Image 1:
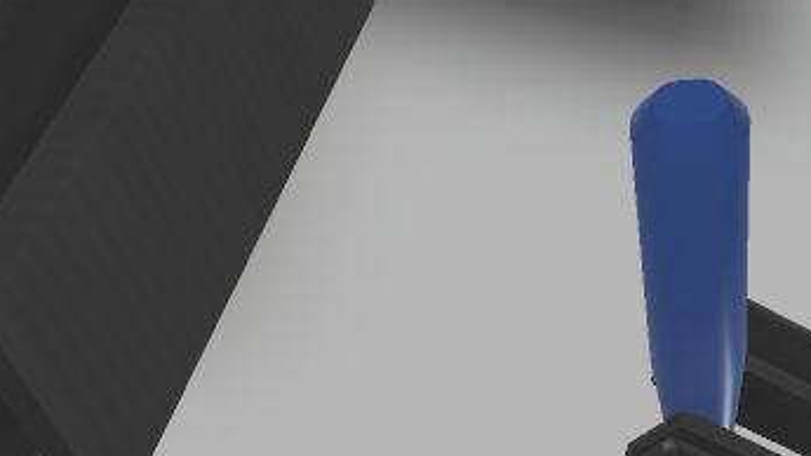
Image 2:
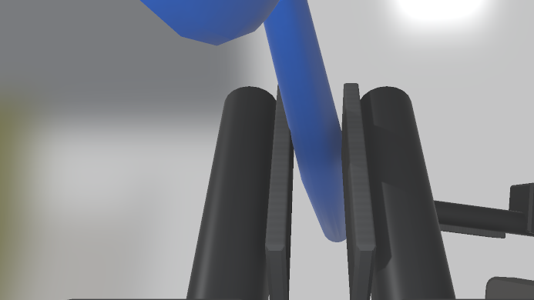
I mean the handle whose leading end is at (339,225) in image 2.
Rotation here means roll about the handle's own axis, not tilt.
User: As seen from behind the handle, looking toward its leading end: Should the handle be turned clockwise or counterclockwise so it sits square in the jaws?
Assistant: counterclockwise
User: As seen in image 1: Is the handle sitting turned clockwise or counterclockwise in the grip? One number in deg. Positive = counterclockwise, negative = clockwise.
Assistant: 19
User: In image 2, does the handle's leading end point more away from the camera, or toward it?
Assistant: away
